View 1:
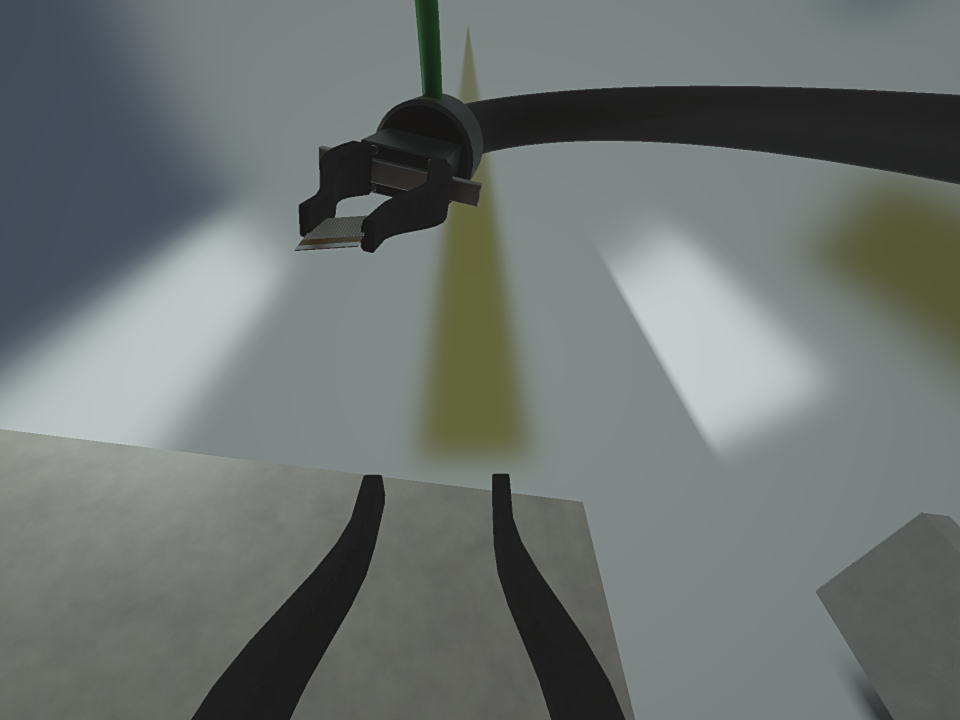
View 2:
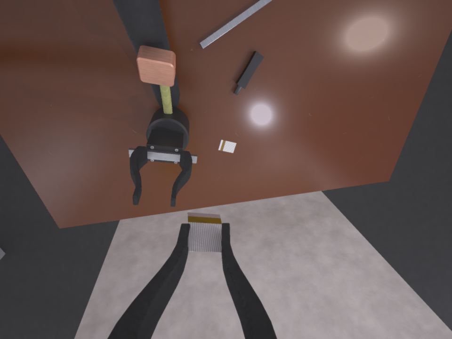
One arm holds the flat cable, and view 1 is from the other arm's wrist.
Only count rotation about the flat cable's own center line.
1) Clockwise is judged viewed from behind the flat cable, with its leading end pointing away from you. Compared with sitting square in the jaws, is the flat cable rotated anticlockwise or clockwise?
clockwise
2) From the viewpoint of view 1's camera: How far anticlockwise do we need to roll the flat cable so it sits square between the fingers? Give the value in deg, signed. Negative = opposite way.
-14.1
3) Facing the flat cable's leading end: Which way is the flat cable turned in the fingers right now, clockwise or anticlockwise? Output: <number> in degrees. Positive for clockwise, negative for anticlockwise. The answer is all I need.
-14.1
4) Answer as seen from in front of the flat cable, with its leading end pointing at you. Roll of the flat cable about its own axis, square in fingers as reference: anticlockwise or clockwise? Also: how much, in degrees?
14.1° anticlockwise
